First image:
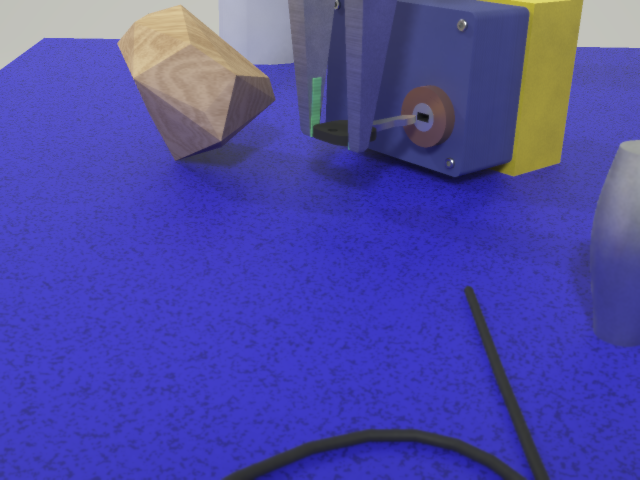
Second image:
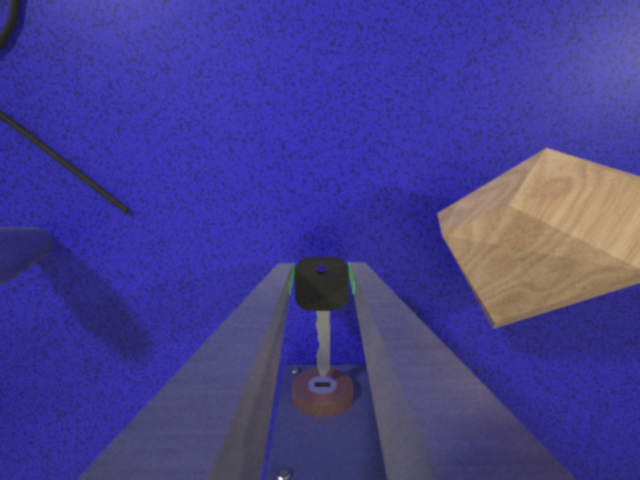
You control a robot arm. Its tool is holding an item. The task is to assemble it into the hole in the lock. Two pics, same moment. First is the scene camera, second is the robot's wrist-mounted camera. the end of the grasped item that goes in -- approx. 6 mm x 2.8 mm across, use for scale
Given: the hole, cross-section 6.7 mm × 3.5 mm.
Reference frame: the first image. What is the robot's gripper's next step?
It's lined up and straight, so guide it straight in.
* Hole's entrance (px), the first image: [422, 117]
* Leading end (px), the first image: [414, 118]
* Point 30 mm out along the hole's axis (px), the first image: [372, 127]
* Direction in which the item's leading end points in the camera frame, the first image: [0.75, -0.23, 0.62]
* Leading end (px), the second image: [322, 373]
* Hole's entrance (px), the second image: [322, 384]
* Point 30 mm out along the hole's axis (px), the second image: [321, 318]
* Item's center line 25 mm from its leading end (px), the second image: [322, 318]
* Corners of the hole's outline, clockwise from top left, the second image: [314, 382], [330, 382], [330, 387], [314, 387]
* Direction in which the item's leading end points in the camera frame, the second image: [0.01, 0.97, 0.23]
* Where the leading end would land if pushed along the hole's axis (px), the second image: [323, 384]
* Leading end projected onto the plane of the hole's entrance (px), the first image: [422, 116]
